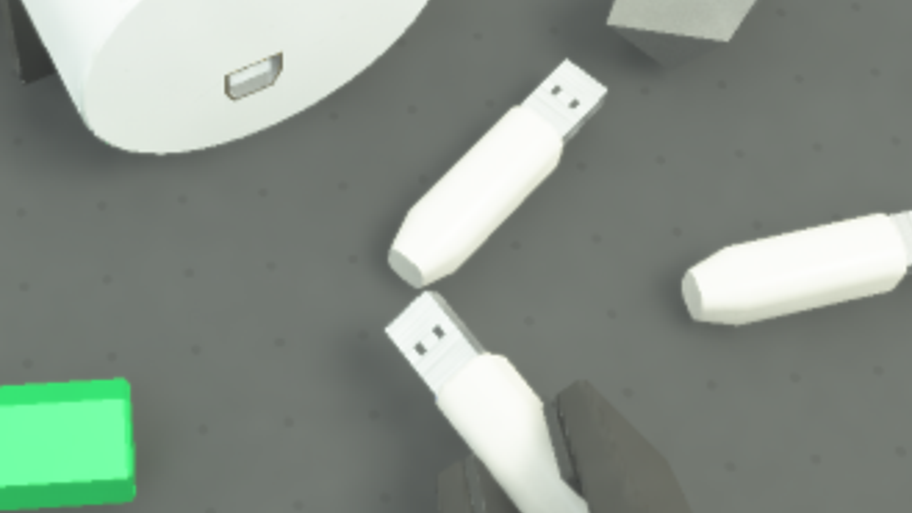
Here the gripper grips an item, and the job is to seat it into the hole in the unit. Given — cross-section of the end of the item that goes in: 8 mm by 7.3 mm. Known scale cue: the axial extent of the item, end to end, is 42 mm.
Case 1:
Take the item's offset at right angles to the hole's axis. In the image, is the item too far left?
No
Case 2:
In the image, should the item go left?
Yes
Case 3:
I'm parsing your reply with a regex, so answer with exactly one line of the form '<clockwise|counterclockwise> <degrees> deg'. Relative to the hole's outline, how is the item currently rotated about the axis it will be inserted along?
counterclockwise 33.9 deg
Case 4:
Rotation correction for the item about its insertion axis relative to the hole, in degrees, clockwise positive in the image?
+33.9
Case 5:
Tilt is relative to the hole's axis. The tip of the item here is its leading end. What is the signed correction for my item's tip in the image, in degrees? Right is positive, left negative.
8.3°
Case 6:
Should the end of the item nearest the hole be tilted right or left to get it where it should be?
right
